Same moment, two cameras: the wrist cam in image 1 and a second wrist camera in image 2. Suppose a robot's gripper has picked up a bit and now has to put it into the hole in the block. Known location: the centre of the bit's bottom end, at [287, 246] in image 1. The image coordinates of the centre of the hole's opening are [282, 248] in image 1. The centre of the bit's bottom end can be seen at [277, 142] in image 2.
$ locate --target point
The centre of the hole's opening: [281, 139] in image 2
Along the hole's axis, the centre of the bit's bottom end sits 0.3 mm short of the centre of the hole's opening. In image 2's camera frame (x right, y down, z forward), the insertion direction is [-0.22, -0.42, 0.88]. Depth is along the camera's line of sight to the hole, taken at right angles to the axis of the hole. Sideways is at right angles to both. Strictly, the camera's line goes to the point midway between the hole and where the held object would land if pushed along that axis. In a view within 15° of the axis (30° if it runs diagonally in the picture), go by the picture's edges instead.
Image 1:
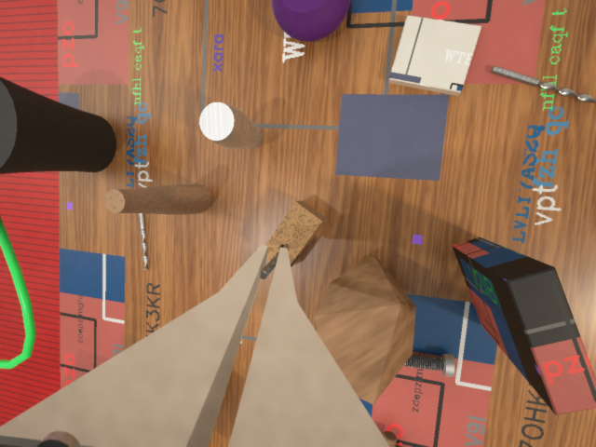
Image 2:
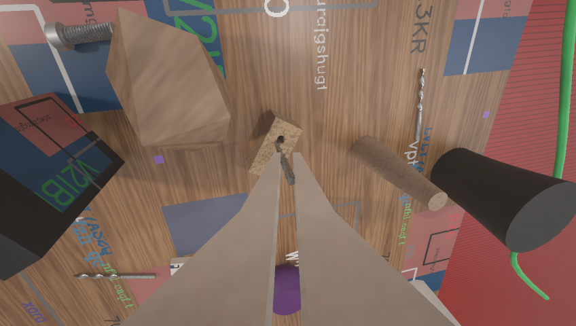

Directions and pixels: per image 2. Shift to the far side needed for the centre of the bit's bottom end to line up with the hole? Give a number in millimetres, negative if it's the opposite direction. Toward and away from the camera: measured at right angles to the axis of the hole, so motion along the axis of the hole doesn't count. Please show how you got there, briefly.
Image 2: leading end at [277, 142], hole at [281, 139]
Image 1: leading end at [287, 246], hole at [282, 248]
Let g be the gap along the axis, d the offset away from image 2's camera, and s the offset to the right in image 2
s ≈ -3.2 mm
In image 2 it looks 0.4 mm out along the axis: 0.39 g + 0.92 d + 0.02 s = 0.4
In image 1 it looks 0.3 mm across the axis (down is positive): -0.98 d - 0.21 s = 0.3
Solving: g = 0.3 mm, d = 0.4 mm
Final answer: -0.4
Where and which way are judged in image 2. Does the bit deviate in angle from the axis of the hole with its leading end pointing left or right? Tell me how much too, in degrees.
2 degrees right
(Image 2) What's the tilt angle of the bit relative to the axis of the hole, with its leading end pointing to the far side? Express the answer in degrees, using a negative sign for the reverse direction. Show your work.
If it were straight, the bit would be seen about 23° from end-on
It's seen about 18° from end-on
Its tail end leans 23 - 18 = 5° to the near side, so its leading end points to the far side
Final answer: 5
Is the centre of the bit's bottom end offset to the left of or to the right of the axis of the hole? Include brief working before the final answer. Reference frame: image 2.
Leading end at [277, 142], hole at [281, 139]
Gap along the axis ≈ 0.3 mm
Pushed straight in, it lands at [276, 142]
Its miss has a component of 5.1 px left
Scale that way ≈ 1.62 px/mm
Offset = 5.1 / 1.62 = 3.1 mm
Final answer: Left
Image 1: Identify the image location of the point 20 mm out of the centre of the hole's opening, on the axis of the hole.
[272, 254]
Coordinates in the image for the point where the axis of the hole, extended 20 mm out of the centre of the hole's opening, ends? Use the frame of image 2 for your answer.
[288, 151]
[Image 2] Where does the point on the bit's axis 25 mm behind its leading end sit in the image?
[282, 156]
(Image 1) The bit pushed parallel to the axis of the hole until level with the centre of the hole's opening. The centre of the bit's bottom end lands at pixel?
[287, 246]
